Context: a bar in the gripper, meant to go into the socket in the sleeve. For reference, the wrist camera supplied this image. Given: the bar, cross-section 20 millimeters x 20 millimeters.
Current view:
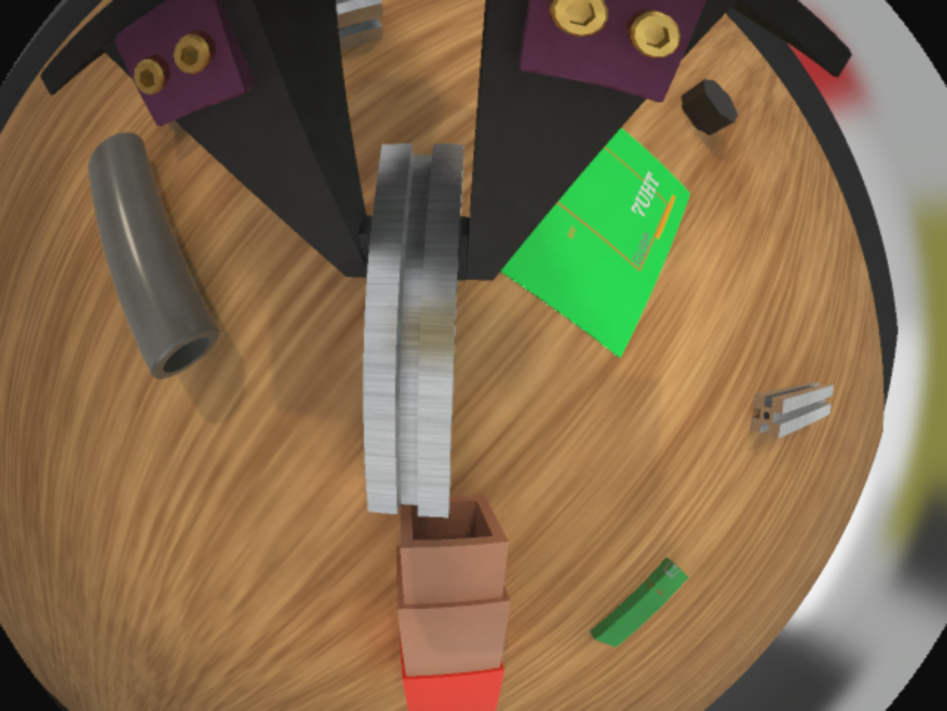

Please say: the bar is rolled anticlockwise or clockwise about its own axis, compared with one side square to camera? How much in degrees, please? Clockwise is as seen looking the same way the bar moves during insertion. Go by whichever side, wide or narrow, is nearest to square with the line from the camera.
8 degrees clockwise

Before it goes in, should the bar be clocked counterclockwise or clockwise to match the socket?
counterclockwise

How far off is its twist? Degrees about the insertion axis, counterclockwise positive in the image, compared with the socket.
-9

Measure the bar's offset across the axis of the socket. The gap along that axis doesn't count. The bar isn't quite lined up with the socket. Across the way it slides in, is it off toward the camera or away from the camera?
toward

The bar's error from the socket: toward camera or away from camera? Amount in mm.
Toward camera, 2 mm.
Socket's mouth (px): x=448, y=518
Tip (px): x=412, y=496
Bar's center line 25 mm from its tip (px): x=412, y=408
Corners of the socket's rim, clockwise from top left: x=410, y=502, x=477, y=500, x=493, y=536, x=413, y=540
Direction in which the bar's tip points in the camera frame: [-0.04, 1.00, 0.07]
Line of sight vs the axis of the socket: 59 degrees
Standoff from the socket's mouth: 8 mm
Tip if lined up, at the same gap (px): x=449, y=493
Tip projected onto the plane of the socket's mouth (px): x=413, y=522
